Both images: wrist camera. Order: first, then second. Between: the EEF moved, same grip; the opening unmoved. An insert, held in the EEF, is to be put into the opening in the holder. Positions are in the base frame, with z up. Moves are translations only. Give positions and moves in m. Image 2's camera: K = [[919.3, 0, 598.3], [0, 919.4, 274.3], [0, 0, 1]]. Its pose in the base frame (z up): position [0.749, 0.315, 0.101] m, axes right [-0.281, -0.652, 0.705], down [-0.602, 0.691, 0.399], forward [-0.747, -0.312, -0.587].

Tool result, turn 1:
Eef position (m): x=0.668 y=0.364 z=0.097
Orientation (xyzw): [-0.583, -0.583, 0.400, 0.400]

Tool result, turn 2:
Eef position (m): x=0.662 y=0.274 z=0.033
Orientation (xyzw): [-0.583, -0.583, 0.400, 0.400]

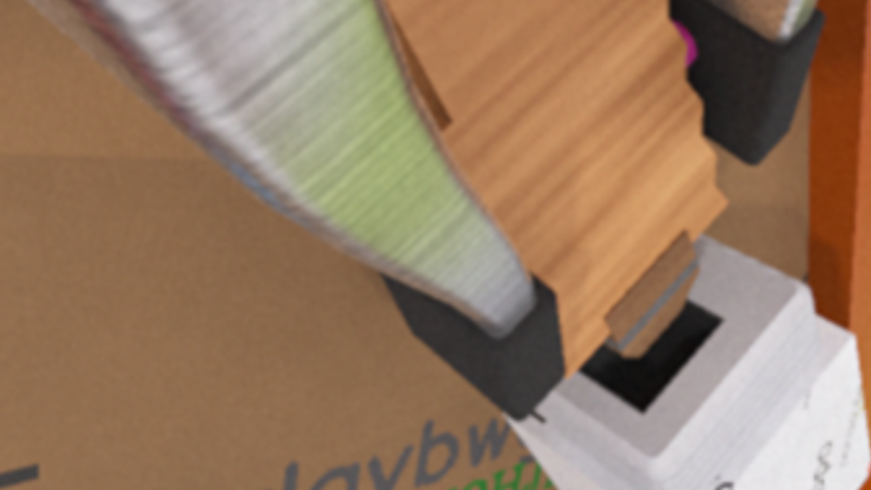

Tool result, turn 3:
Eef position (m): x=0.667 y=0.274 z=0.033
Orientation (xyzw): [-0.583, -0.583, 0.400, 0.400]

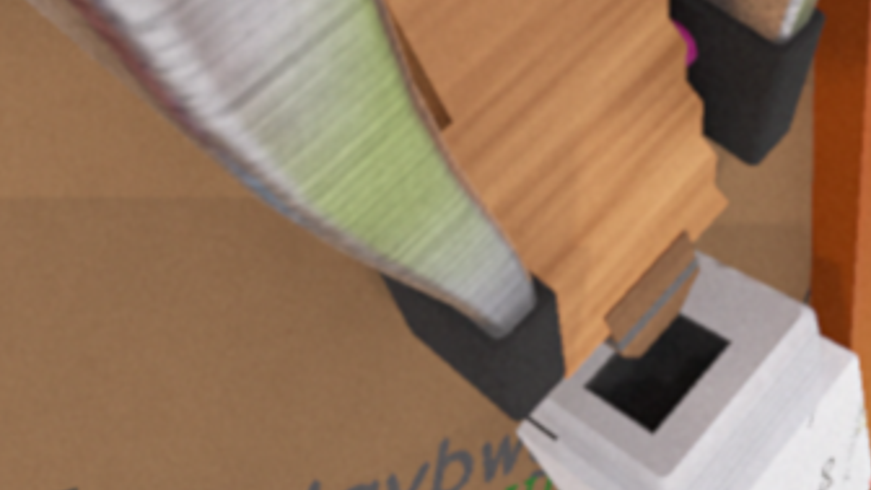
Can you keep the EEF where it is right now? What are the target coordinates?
x=0.667 y=0.274 z=0.033
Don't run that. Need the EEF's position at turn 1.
x=0.668 y=0.364 z=0.097
